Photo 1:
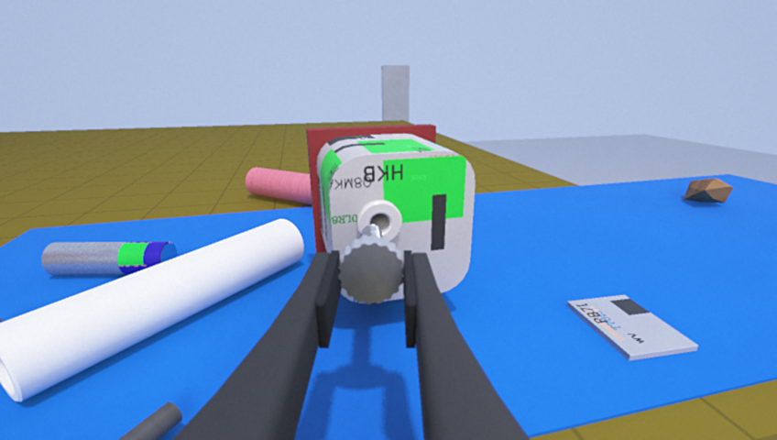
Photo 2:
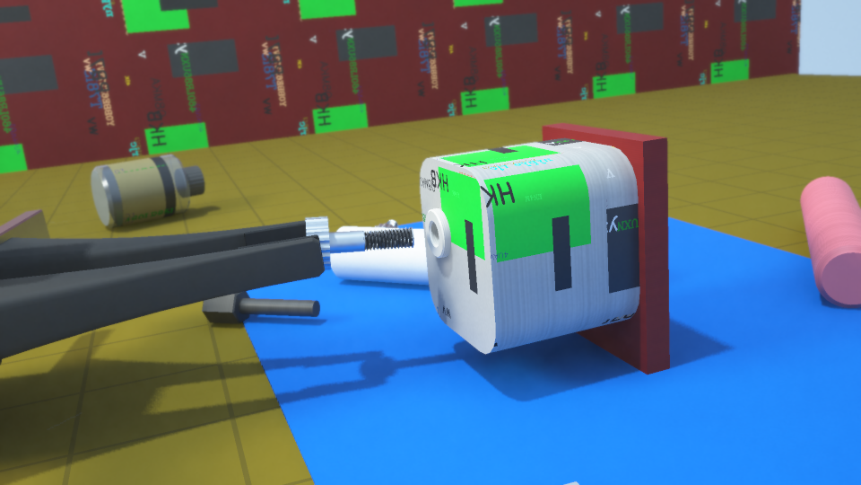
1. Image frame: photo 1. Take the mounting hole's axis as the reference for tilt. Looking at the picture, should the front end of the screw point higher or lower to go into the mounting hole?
higher
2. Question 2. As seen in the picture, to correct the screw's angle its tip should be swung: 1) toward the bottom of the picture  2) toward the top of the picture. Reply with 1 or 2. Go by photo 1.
2
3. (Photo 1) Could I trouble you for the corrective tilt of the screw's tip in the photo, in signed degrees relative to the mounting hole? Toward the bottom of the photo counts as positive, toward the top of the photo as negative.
-3°
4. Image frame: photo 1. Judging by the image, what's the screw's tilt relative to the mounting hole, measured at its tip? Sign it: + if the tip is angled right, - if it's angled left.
12°
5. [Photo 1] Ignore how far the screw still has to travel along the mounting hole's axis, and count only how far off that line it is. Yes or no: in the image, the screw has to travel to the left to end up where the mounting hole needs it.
No
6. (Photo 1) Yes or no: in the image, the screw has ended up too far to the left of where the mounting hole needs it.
Yes
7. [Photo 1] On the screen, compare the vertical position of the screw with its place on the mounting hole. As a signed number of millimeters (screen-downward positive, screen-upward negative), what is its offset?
+1 mm
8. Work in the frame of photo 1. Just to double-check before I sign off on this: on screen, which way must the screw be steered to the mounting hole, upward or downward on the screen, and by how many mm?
Upward, 1 mm
